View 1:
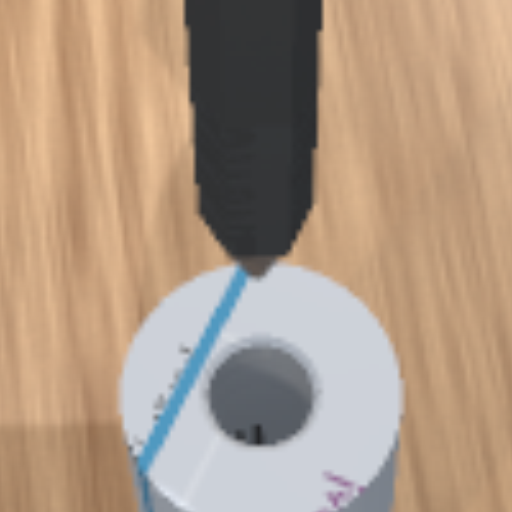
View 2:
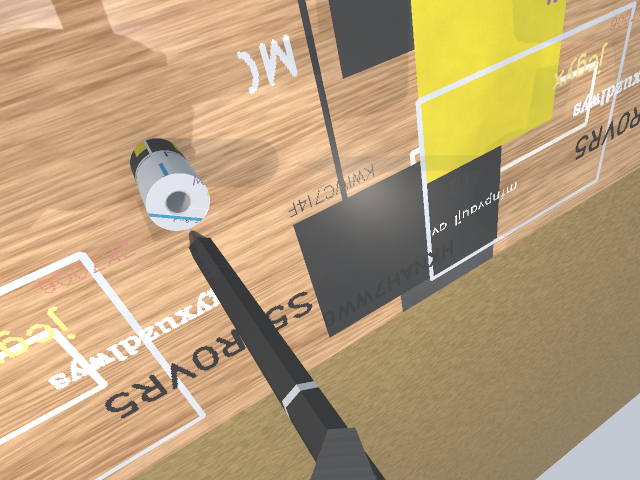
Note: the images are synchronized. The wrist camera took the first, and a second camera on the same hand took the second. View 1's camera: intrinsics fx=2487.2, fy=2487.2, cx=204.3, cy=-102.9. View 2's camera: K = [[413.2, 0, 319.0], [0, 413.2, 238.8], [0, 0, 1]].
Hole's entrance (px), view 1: x=260, y=393
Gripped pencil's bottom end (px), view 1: x=256, y=277
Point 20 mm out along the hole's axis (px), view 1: x=256, y=296
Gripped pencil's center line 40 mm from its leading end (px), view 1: x=253, y=39
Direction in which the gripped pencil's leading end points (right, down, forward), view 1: [0.02, 0.48, 0.88]
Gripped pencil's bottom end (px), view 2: x=189, y=229
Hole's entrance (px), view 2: x=179, y=202
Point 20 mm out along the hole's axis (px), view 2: x=192, y=227
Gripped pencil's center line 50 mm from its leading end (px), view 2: x=248, y=318
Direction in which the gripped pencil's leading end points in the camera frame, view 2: [-0.51, -0.43, 0.75]
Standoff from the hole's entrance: 21.1 mm
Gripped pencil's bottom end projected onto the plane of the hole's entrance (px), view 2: x=176, y=203
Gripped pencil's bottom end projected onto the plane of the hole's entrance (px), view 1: x=261, y=380

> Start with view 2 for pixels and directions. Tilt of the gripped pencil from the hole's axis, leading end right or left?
Left

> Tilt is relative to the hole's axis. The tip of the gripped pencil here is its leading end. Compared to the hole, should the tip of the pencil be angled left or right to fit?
Right.

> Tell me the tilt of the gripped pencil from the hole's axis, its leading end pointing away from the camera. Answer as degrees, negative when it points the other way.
0.4
